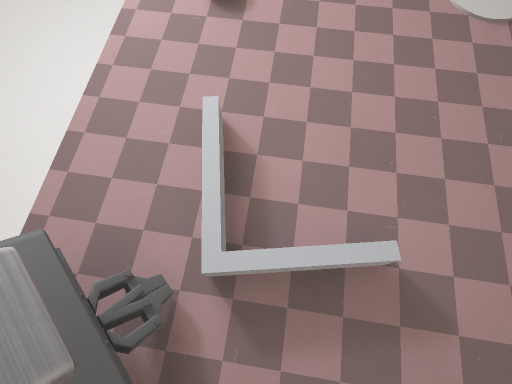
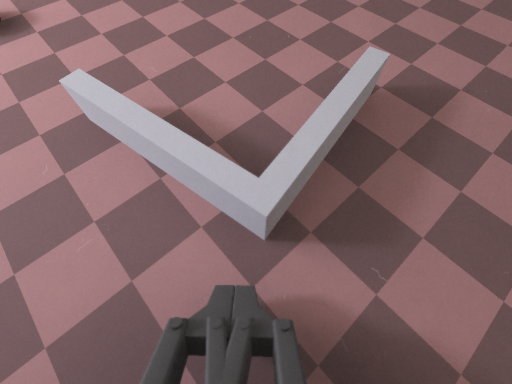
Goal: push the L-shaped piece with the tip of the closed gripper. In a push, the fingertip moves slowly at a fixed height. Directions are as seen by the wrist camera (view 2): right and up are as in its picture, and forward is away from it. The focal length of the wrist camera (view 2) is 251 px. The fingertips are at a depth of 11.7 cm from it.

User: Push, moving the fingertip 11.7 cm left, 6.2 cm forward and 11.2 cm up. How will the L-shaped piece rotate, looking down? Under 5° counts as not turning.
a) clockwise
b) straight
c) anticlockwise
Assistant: b

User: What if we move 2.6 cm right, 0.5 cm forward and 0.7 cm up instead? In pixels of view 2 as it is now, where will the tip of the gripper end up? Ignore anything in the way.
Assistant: [290, 276]

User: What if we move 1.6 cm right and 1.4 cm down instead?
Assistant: [270, 325]
